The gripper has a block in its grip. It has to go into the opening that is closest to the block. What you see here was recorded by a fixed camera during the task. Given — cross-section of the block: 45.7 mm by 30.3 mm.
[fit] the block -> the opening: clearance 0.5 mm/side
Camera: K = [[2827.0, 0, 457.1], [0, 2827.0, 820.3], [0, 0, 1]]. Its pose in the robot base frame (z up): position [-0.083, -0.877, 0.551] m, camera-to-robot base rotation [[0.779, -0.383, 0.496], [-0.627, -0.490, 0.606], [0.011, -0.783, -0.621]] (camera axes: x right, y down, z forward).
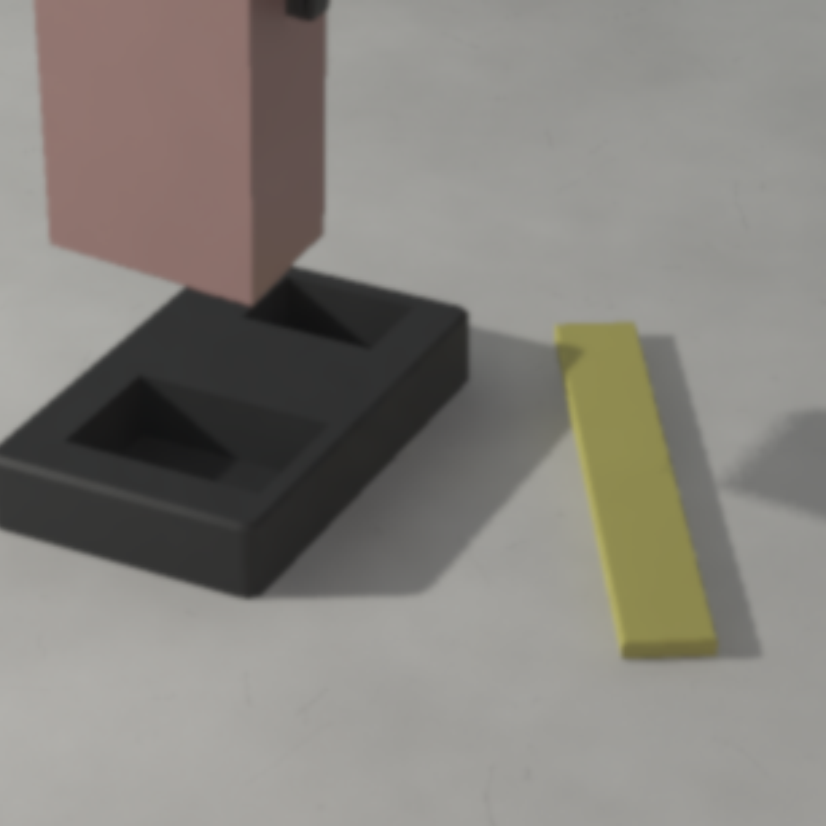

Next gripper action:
Tilt the block's back end 4 deg further from the camera, pivoting on its bottom. Shift the block 2.4 mm further from the camera. Then push it straight in.
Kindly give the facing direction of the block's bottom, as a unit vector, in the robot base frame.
[0.02, 0.08, -1.00]
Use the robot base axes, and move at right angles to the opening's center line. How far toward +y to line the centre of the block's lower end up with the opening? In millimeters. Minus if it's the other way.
2.1
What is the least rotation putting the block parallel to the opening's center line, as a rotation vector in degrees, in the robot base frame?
[-4, 1, 0]
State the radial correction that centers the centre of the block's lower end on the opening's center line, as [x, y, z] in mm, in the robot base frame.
[1.3, 2.1, 0.0]
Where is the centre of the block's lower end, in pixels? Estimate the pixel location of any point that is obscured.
(188, 243)
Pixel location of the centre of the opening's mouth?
(197, 432)
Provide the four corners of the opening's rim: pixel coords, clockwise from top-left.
(63, 441), (139, 374), (330, 424), (259, 494)
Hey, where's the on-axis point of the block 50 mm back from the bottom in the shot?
(181, 10)
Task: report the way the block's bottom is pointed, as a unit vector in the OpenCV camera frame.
[-0.04, 0.73, 0.68]
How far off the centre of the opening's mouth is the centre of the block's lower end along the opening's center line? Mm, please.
45.1 mm
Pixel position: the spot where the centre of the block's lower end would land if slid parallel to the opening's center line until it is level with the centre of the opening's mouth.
(198, 438)
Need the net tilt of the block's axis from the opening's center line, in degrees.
5 deg
